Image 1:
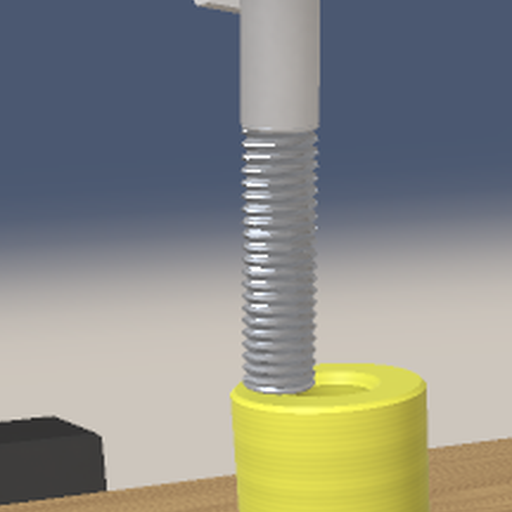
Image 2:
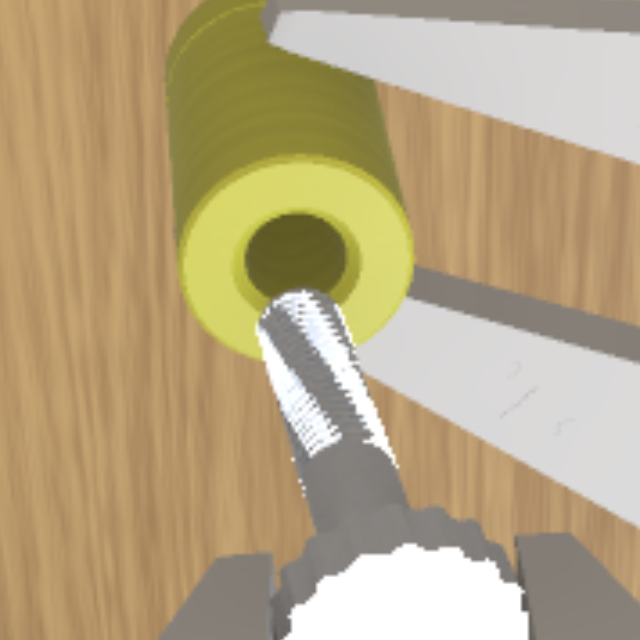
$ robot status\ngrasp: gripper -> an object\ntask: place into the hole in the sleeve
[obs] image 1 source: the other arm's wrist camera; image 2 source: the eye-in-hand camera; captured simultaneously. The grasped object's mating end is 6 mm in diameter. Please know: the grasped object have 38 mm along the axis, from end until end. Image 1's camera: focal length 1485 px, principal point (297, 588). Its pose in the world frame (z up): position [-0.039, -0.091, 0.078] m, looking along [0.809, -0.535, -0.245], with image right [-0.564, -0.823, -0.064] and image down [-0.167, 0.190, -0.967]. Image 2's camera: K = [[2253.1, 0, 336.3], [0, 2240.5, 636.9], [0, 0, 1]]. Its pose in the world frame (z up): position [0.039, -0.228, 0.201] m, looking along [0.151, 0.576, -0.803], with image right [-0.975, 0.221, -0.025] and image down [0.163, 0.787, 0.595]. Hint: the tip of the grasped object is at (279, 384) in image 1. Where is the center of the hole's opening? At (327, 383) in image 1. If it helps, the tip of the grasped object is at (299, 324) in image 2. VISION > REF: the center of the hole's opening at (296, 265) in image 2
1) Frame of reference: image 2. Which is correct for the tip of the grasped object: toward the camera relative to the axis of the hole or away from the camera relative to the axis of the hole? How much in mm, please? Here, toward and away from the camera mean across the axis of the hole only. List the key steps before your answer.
Image 2: tip at (299, 324), hole at (296, 265)
Image 1: tip at (279, 384), hole at (327, 383)
Let g be the gap along the axis, d the offset away from image 2's camera, and s the offset to the right in image 2
s ≈ -0.4 mm
In image 2 it looks 4.0 mm out along the axis: 0.49 g + 0.87 d = 4.0
In image 1 it looks 0.1 mm out along the axis: 0.97 g - 0.11 d - 0.2 s = 0.1
Solving: g = 0.5 mm, d = 4.3 mm
So: away, 4.3 mm
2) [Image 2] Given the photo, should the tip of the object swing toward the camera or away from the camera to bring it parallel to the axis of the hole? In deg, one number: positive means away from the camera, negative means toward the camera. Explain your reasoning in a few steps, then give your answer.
If it were straight, the object would be seen about 31° from end-on
It's seen about 30° from end-on
Its tail end leans 31 - 30 = 1° toward the camera, so its tip points away from the camera
So: -1
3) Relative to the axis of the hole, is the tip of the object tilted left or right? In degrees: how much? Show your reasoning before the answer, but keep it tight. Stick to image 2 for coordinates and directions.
Tip at (299, 324)
30 mm back along its center line: (379, 571)
If it were straight, that would be at (339, 589)
The difference has a component of 42.2 px right
At about 17.32 px/mm, that's 42.2 / 17.32 = 2.4 mm
Its tail end leans asin(2.4 / 30) = 5° that way, so its tip points left
So: left, 5 degrees
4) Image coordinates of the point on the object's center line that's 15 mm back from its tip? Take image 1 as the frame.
(279, 194)
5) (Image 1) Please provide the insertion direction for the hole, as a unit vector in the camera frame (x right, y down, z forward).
[0.06, 0.93, 0.36]
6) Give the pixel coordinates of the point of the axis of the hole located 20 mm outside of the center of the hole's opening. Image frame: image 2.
(322, 428)
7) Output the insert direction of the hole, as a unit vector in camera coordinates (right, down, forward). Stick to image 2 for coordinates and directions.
[-0.09, -0.62, 0.78]
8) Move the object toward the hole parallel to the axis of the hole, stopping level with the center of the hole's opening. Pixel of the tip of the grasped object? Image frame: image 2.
(299, 320)
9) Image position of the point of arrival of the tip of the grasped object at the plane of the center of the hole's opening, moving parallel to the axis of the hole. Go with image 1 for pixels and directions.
(279, 391)
